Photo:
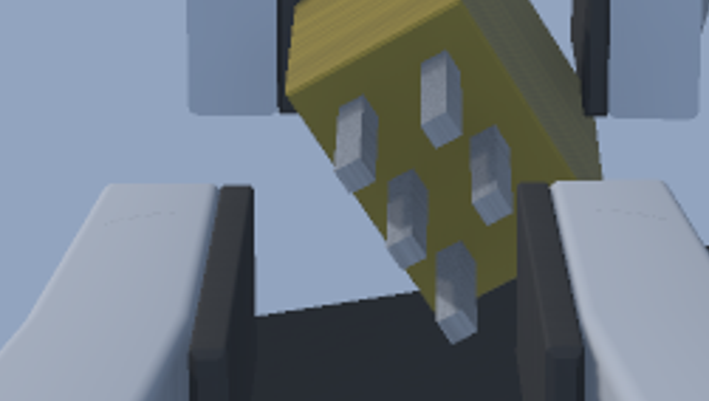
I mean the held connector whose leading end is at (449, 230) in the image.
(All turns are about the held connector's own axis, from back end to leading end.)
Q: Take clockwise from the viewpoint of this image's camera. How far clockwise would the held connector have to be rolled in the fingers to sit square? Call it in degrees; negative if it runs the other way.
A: 31
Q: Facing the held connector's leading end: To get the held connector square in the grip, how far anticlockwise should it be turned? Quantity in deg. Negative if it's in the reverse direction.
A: -31
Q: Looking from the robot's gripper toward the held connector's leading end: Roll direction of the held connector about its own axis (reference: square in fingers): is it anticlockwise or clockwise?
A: Clockwise
